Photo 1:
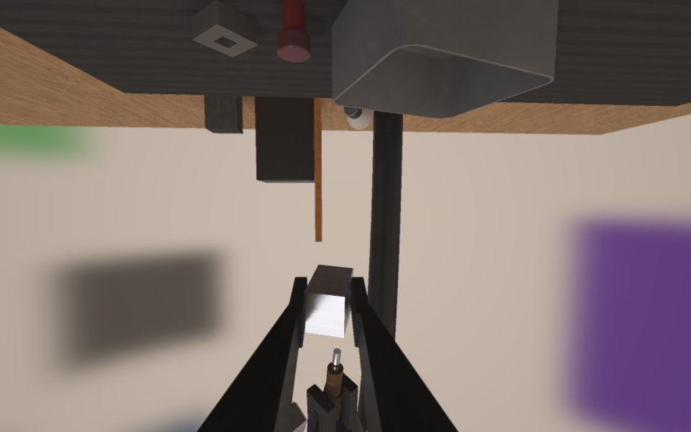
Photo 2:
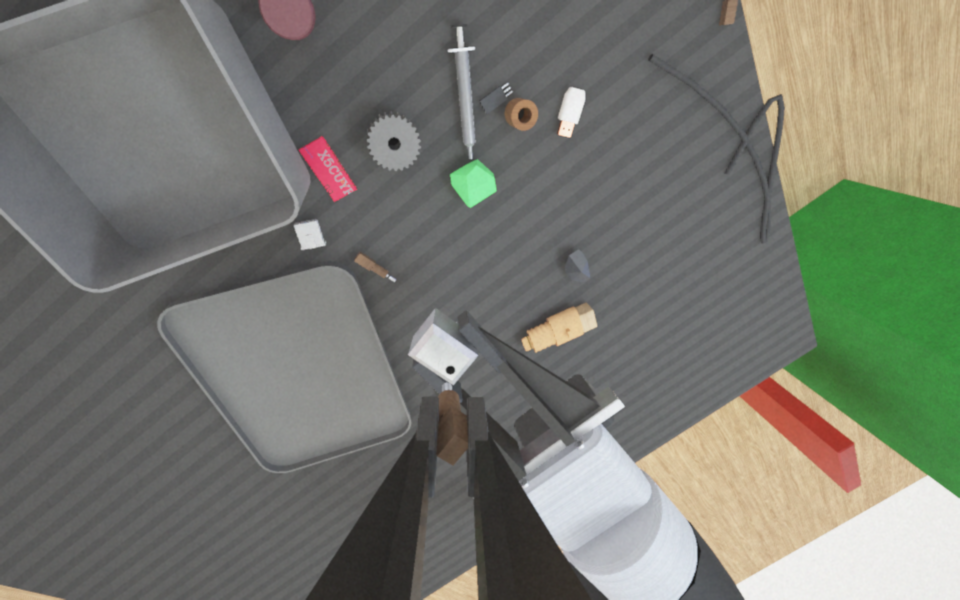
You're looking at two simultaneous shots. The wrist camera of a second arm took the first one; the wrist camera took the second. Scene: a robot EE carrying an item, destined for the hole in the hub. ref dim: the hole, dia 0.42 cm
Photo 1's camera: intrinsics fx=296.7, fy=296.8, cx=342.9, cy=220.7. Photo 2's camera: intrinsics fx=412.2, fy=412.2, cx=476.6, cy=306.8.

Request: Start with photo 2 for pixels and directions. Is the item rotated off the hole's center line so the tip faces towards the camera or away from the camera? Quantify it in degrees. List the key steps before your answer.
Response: If it were straight, the item would be seen about 28° from end-on
It's seen about 26° from end-on
Its tail end leans 28 - 26 = 2° towards the camera, so its tip points away from the camera
Answer: 2° away
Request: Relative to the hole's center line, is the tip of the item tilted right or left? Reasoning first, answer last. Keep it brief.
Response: Tip at (446, 386)
30 mm back along its center line: (451, 427)
If it were straight, that would be at (444, 430)
The difference has a component of 6.5 px right
At about 3.04 px/mm, that's 6.5 / 3.04 = 2.1 mm
Its tail end leans asin(2.1 / 30) = 4° that way, so its tip points left
Answer: left
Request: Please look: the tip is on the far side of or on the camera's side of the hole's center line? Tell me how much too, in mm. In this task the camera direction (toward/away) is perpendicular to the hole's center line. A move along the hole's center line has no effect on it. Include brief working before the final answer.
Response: Photo 2: tip at (446, 386), hole at (450, 370)
Photo 1: tip at (337, 351), hole at (333, 331)
Let g be the gap along the axis, d the offset away from photo 2's camera, and s the offset to the right in photo 2
s ≈ -1.1 mm
In photo 2 it looks 6.6 mm out along the axis: 0.44 g + 0.9 d + 0.01 s = 6.6
In photo 1 it looks 9.1 mm out along the axis: 0.74 g + 0.49 d + 0.46 s = 9.1
Solving: g = 12.0 mm, d = 1.5 mm
Answer: 1.5 mm to the far side
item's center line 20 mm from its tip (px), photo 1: (333, 381)
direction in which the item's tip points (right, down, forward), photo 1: [0.09, -0.93, -0.35]
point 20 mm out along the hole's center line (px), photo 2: (449, 393)
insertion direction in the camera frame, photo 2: [-0.05, -0.30, 0.95]
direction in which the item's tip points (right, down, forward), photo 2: [-0.12, -0.26, 0.96]
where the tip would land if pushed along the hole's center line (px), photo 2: (447, 373)
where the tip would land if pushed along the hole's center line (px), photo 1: (337, 331)
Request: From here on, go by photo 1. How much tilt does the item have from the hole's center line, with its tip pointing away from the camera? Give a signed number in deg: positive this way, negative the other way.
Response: 1
